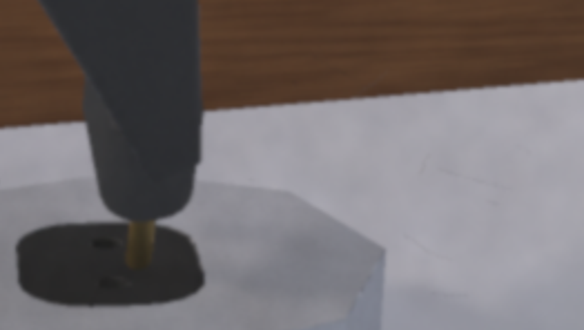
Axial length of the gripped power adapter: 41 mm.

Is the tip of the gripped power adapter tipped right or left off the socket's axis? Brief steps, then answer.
Tip at (129, 217)
10 mm back along its center line: (133, 182)
If it were straight, that would be at (132, 163)
The difference has a component of 1.8 px right
At about 5.75 px/mm, that's 1.8 / 5.75 = 0.3 mm
Its rear end leans asin(0.3 / 10) = 2° that way, so its tip points left
=> left
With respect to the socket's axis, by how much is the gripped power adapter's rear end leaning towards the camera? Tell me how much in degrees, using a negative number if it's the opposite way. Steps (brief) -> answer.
If it were straight, the gripped power adapter would be seen about 70° from end-on
It's seen about 37° from end-on
Its rear end leans 70 - 37 = 33° towards the camera, so its tip points away from the camera
=> 33
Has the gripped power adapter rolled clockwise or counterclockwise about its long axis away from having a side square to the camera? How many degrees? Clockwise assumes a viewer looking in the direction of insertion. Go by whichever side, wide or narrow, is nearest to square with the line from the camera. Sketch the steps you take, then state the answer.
Across its tip, its midline runs from (117, 219) to (140, 216)
Square to the camera, that would run from (117, 217) to (141, 218)
So it's rolled about 14° counterclockwise
=> counterclockwise, 14°
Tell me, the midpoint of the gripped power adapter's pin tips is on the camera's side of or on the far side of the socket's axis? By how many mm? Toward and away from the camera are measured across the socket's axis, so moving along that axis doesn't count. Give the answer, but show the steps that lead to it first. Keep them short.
Tip at (129, 217), socket at (109, 262)
Gap along the axis ≈ 7.3 mm
Pushed straight in, it lands at (127, 257)
Its miss has a component of 5.2 px away from the camera
Scale that way ≈ 2.1 px/mm
Offset = 5.2 / 2.1 = 2.5 mm
=> far side, 2.5 mm
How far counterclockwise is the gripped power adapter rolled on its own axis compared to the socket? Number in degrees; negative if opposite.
7
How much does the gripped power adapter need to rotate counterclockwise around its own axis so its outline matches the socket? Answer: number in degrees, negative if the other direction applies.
-7
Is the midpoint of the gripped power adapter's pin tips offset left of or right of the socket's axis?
right
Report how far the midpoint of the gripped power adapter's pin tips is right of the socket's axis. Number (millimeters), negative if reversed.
3.0
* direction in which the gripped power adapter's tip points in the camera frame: [-0.18, 0.76, 0.62]
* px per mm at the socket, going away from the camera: 2.1
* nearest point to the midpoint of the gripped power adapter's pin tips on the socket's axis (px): (111, 222)
